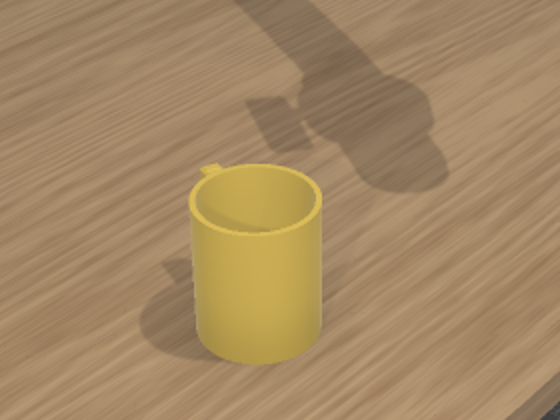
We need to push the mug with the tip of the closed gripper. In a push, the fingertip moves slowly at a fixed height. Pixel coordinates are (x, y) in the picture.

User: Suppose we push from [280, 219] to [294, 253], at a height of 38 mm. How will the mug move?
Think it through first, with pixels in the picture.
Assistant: In the picture, it goes mostly down.
The center of mass is at [252, 266].
The push's line passes right of the center of mass.
Pushing down, right of the center of mass, turns it clockwise.
Answer: It slides, and turns clockwise by about 20° (seen from above).
